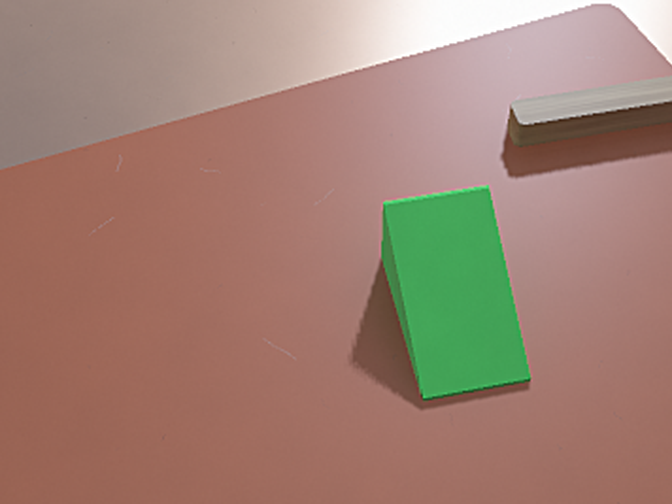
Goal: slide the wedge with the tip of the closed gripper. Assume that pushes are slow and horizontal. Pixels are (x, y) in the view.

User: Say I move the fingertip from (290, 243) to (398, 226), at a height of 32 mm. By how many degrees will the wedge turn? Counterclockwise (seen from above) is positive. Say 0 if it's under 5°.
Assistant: -20
